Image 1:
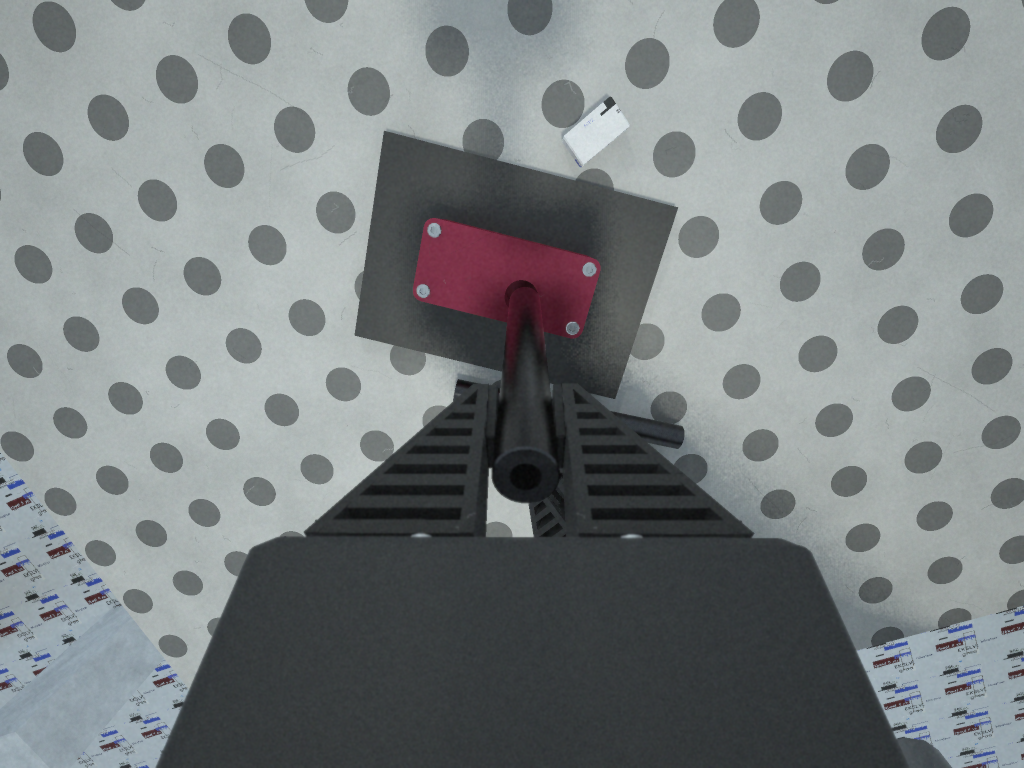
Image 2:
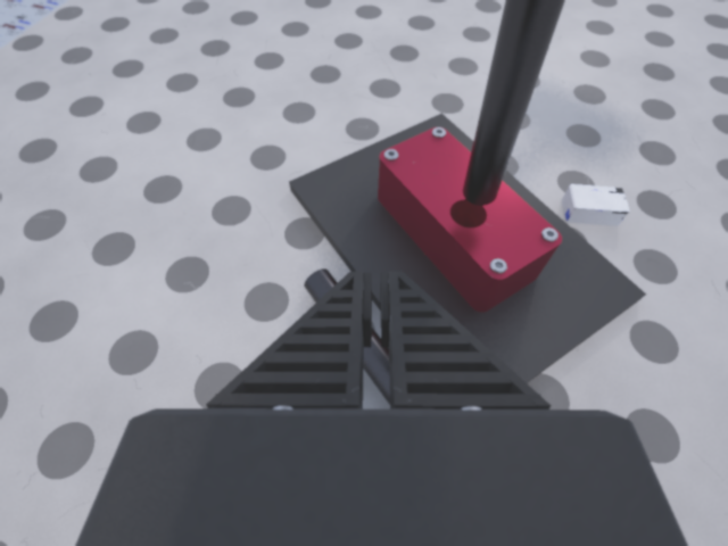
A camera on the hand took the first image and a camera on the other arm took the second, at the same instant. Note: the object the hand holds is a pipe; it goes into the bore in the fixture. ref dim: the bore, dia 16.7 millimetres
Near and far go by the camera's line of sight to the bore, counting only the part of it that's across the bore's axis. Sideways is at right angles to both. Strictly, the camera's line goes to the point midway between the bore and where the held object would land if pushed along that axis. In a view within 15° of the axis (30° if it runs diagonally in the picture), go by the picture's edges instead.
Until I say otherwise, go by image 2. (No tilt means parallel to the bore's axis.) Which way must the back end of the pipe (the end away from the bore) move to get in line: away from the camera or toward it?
Away from the camera
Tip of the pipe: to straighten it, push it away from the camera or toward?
Toward
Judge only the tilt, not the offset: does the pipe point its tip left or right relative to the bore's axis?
Right
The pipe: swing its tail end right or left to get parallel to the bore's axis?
Right
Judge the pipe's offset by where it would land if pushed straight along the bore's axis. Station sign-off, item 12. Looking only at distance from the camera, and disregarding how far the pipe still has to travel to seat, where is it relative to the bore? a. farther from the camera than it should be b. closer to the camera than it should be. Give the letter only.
b
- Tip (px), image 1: [524, 302]
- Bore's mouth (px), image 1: [521, 297]
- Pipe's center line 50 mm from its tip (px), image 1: [524, 337]
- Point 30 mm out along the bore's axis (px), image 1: [520, 306]
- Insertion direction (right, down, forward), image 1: [0.04, -0.31, 0.95]
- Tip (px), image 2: [480, 191]
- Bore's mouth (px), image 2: [468, 213]
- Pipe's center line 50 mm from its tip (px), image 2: [507, 94]
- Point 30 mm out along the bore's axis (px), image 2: [484, 163]
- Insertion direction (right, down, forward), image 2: [-0.01, 0.53, 0.85]
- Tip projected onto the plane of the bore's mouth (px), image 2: [471, 215]
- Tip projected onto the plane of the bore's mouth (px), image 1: [525, 297]
